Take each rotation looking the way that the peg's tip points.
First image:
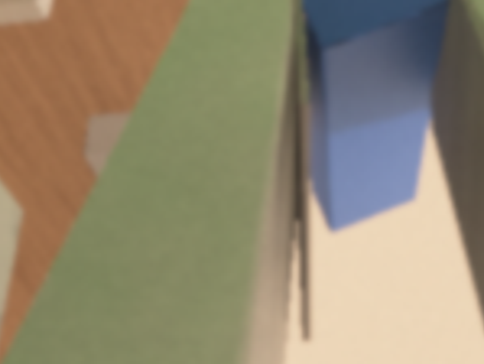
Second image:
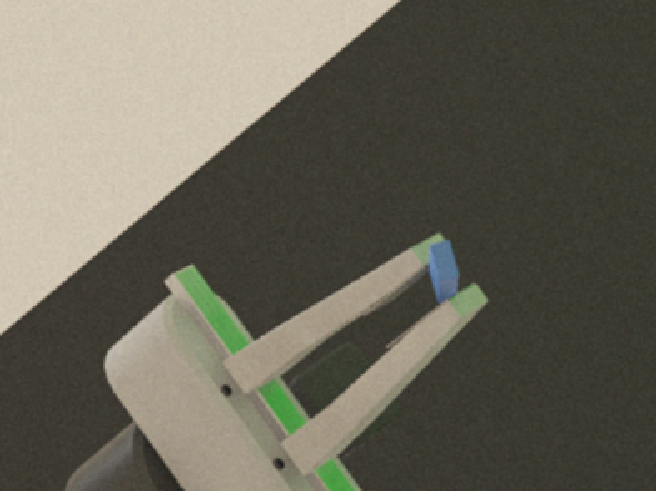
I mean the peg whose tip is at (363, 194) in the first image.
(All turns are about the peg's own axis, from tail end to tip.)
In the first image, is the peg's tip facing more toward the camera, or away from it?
Away

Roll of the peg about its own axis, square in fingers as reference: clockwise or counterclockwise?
Counterclockwise
